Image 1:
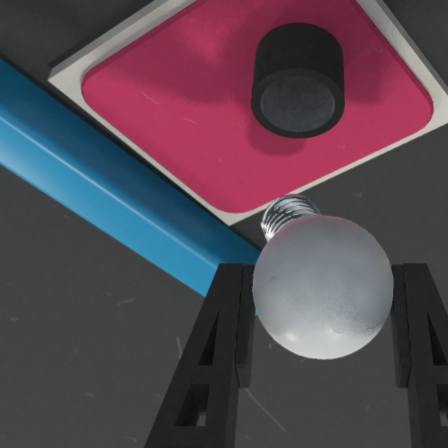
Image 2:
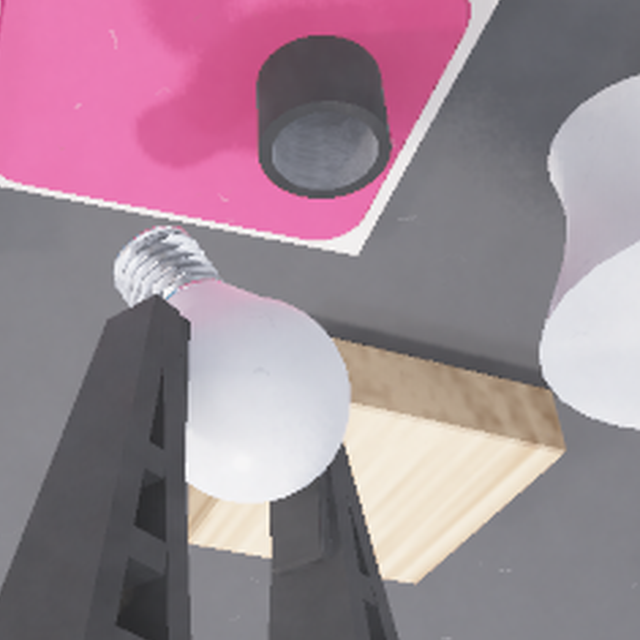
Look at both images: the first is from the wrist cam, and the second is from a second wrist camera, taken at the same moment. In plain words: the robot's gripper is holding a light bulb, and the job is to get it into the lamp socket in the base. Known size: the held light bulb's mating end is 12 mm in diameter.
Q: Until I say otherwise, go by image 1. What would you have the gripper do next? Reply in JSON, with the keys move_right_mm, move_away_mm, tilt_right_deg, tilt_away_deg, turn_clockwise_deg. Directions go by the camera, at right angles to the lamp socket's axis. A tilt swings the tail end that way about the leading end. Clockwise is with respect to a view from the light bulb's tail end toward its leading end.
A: {"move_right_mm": 0.6, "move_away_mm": -26.8, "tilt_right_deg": -13, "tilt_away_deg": 26, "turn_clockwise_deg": 0}
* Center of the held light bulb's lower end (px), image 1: [290, 220]
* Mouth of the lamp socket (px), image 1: [297, 105]
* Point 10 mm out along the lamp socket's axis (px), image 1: [296, 145]
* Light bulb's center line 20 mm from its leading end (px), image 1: [314, 268]
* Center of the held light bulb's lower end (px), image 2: [152, 259]
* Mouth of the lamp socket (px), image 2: [324, 152]
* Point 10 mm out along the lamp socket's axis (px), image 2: [329, 210]
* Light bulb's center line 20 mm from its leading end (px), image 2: [223, 361]
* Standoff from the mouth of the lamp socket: 4 mm
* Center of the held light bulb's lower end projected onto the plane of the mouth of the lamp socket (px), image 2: [154, 235]
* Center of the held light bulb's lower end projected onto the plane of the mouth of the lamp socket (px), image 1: [291, 203]
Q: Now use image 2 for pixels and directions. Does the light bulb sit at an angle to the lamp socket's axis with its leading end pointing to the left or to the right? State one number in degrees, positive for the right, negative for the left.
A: -28
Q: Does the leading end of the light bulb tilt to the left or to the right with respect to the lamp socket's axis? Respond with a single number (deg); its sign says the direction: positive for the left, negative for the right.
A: 28
